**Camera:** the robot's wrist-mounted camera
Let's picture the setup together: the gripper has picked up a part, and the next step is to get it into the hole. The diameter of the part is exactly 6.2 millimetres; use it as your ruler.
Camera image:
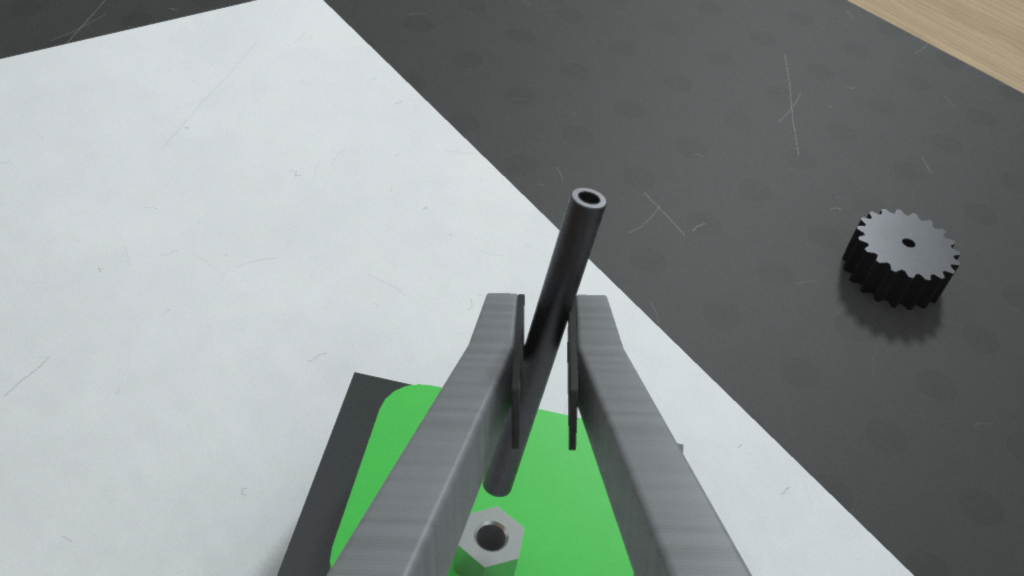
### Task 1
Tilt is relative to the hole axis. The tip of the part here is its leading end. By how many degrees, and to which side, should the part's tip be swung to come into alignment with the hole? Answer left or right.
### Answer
4 degrees, right
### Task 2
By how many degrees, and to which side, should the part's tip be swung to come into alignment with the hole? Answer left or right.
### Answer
4 degrees, right
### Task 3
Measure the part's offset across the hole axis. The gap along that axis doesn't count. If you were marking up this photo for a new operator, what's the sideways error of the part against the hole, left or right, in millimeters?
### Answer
Left, 1 mm
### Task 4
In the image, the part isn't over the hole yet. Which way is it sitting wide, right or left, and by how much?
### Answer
Left, 1 mm
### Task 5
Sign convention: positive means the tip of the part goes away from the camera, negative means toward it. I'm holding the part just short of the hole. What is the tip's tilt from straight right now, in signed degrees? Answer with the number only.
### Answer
-8
